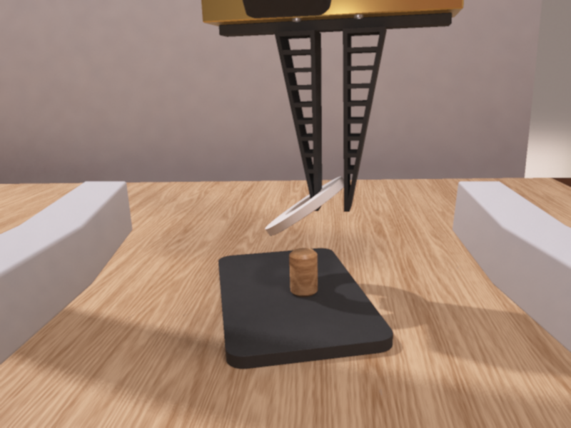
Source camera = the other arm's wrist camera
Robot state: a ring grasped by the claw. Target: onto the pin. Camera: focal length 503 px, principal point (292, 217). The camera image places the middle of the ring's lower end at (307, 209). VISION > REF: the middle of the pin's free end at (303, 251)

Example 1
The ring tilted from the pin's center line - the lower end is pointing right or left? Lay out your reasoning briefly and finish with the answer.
Lower end at (307, 209)
10 mm back along its center line: (298, 196)
If it were straight, that would be at (307, 194)
The difference has a component of 8.6 px left
At about 1.58 px/mm, that's 8.6 / 1.58 = 5.4 mm
Its top leans asin(5.4 / 10) = 33° that way, so its lower end points right
Answer: Right
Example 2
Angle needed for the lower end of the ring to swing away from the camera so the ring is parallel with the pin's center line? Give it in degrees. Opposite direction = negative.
9
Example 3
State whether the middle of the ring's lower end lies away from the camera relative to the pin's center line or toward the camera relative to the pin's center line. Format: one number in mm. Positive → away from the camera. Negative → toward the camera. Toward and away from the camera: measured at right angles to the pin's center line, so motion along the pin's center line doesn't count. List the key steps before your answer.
Lower end at (307, 209), pin at (303, 251)
Gap along the axis ≈ 22.0 mm
Pushed straight on, it lands at (308, 242)
Its miss has a component of 9.0 px away from the camera
Scale that way ≈ 0.52 px/mm
Offset = 9.0 / 0.52 = 17.3 mm
Answer: 17.3
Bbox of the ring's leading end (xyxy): [270, 183, 346, 236]
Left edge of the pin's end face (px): (292, 251)
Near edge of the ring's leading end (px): (304, 217)
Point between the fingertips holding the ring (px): (332, 208)
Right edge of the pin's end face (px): (313, 251)
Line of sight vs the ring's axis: 85 degrees
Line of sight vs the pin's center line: 70 degrees
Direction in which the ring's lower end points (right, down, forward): [0.57, 0.82, 0.09]
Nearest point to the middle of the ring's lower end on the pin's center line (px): (302, 217)
